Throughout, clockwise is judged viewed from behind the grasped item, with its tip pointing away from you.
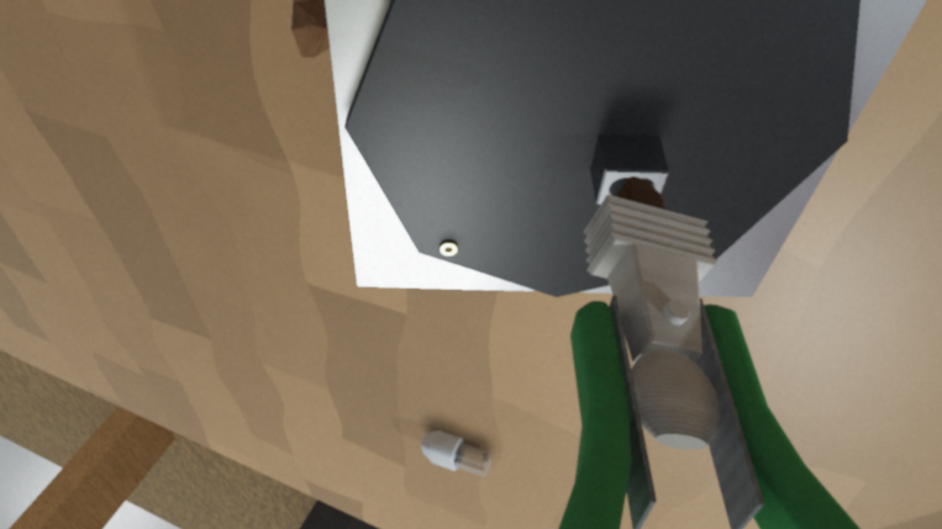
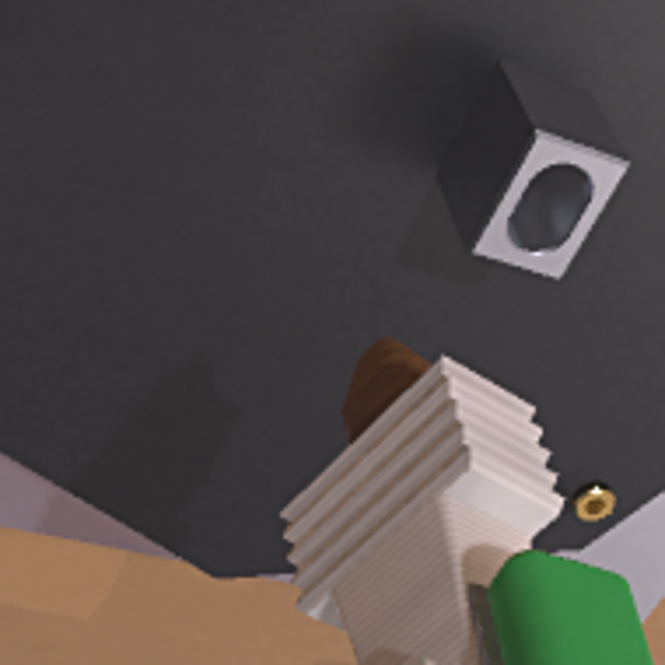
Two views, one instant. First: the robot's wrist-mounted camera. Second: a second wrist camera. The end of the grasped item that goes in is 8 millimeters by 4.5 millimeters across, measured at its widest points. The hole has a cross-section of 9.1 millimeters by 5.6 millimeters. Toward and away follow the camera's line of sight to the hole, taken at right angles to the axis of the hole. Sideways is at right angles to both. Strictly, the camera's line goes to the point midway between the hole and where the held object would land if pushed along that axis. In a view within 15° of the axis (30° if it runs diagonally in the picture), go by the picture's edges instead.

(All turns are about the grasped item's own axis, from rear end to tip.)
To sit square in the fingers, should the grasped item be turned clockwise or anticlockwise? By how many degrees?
anticlockwise, 15°
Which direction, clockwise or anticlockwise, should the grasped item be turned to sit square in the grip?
anticlockwise
